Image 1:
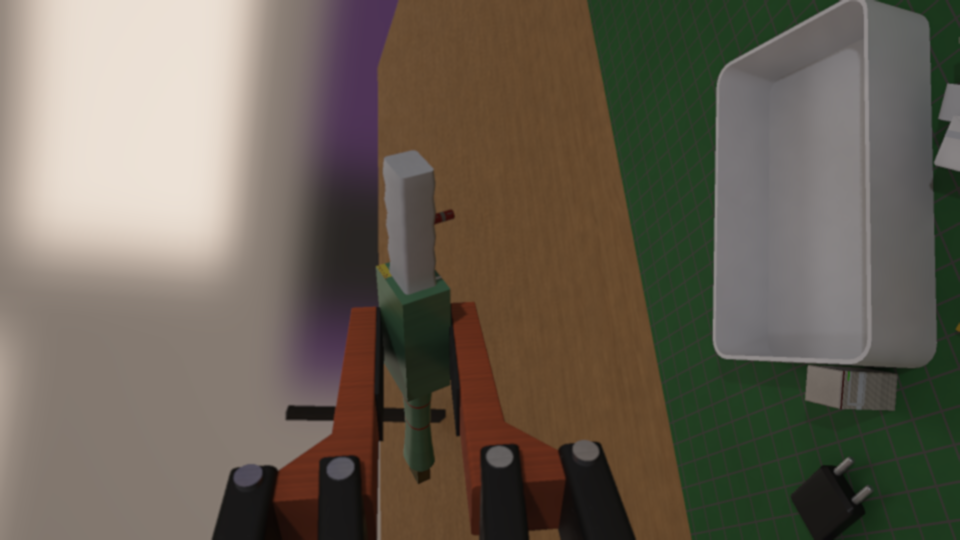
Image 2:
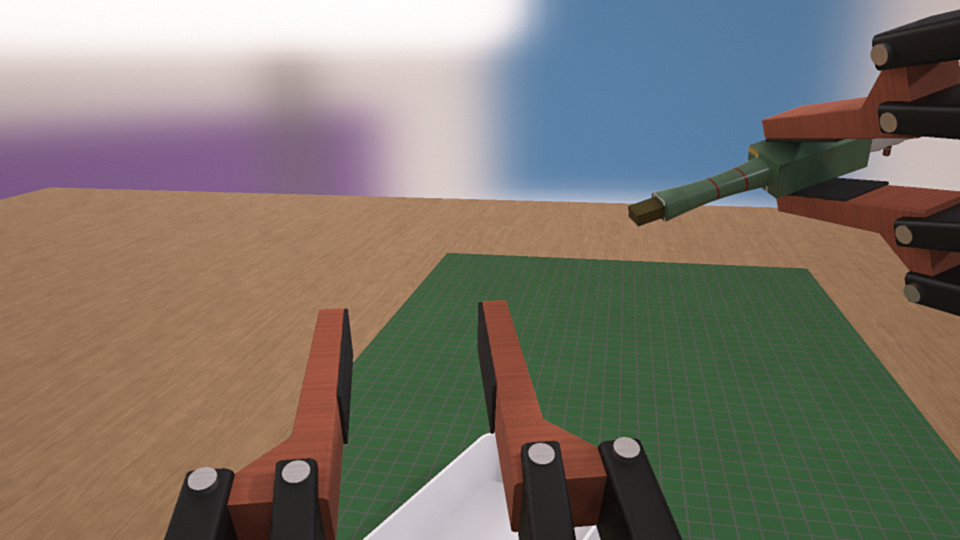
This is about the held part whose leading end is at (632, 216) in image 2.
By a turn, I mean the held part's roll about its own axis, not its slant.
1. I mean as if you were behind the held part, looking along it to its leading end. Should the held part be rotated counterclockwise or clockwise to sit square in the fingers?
clockwise

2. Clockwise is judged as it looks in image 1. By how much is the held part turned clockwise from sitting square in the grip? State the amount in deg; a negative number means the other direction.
-23

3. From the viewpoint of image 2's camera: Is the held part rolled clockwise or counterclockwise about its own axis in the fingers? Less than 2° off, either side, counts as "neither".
clockwise
